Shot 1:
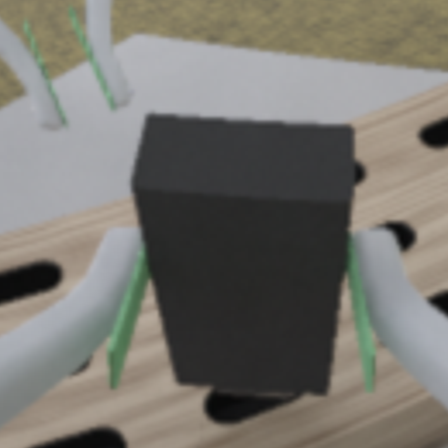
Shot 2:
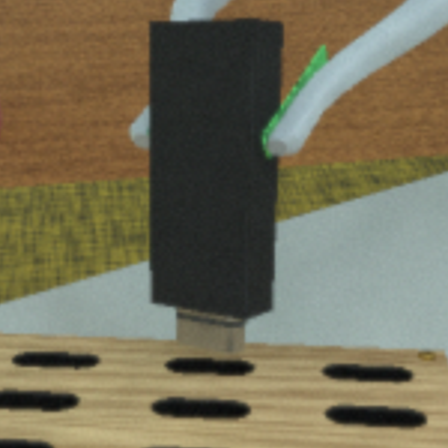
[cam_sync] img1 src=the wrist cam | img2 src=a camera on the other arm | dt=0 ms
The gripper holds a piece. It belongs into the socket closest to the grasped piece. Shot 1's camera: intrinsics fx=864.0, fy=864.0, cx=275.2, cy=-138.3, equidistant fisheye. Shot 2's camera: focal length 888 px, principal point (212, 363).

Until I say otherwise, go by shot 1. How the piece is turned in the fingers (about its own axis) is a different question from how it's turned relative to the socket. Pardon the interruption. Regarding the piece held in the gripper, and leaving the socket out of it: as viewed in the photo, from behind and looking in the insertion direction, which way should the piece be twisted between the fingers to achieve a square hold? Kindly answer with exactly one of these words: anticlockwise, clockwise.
anticlockwise
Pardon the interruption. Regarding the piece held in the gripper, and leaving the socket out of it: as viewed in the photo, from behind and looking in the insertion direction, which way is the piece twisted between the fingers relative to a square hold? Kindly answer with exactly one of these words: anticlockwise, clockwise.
clockwise
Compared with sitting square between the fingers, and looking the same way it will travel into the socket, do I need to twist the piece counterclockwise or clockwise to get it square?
counterclockwise
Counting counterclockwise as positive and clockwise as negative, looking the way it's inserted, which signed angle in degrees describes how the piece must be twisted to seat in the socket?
29°
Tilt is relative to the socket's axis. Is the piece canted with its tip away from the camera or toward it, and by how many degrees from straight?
Tip away from the camera, 6°
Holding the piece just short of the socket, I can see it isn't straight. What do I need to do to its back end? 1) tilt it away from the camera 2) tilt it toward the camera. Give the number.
1
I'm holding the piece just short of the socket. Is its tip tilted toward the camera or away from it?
Away from the camera.
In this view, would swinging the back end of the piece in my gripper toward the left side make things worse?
No
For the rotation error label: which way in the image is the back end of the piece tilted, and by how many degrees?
Right, 2°
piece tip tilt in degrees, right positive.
-2
